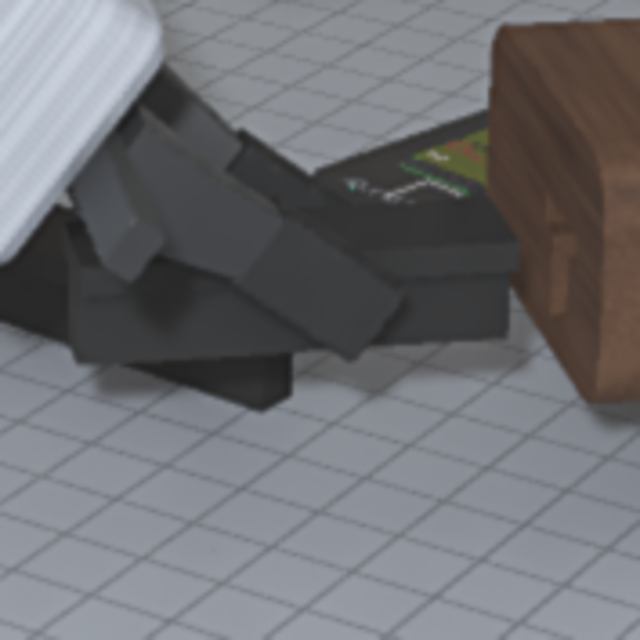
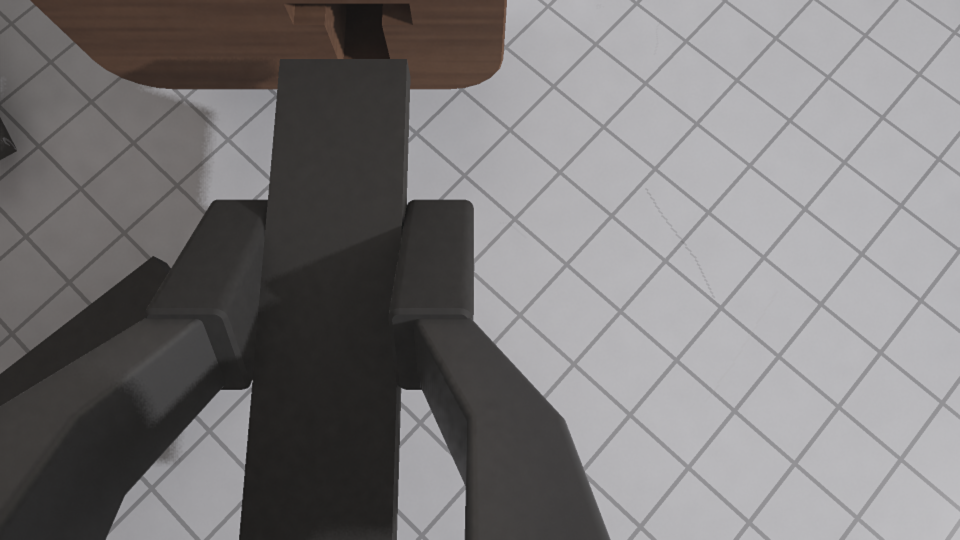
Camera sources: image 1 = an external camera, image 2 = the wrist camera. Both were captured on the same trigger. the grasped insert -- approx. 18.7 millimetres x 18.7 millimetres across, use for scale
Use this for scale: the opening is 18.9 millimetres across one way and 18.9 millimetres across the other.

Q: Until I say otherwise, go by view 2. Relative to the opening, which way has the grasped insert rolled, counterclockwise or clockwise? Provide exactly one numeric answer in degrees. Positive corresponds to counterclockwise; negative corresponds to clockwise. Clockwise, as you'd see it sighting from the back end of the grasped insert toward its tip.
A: 0
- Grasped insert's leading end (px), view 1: (503, 273)
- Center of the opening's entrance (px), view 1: (559, 270)
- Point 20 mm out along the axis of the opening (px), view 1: (438, 278)
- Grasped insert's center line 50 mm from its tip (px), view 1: (196, 292)
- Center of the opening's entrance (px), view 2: (358, 40)
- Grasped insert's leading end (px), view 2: (355, 91)
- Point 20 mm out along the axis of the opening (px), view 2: (352, 153)
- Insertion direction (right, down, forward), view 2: [0.00, -0.97, 0.24]
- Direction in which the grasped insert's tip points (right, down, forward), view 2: [0.00, -0.97, 0.24]
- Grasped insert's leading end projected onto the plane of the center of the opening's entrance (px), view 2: (358, 40)
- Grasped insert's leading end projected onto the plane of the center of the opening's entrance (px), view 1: (559, 270)

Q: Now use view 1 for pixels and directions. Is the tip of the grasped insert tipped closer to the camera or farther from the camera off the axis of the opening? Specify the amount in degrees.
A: 0°
